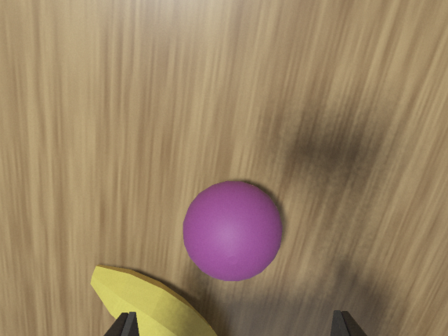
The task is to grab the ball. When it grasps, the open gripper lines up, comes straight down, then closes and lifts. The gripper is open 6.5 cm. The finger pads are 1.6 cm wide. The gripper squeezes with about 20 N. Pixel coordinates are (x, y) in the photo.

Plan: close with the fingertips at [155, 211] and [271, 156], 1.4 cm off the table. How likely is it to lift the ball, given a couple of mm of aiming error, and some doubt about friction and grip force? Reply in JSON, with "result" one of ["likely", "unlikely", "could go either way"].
{"result": "could go either way"}
